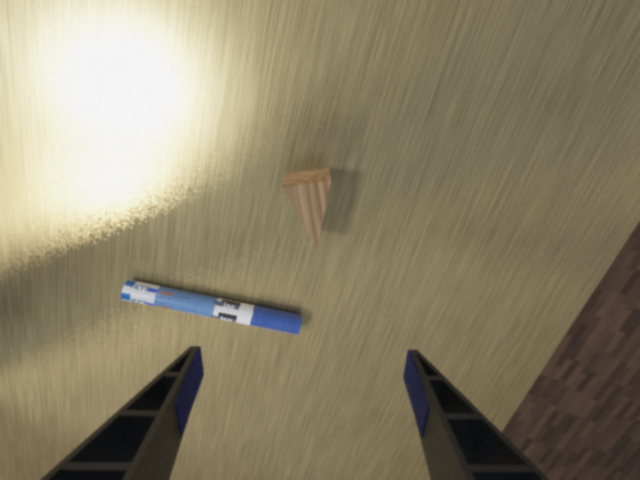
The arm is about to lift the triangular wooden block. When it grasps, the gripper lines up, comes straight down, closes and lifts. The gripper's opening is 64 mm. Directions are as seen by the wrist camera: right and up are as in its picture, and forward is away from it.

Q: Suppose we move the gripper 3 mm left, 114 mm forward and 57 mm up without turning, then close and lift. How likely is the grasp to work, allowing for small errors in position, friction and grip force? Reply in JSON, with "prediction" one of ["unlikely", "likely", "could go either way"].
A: {"prediction": "unlikely"}

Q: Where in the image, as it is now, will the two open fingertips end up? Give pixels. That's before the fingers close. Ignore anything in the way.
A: [255, 208] and [358, 211]

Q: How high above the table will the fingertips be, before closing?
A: 40 mm
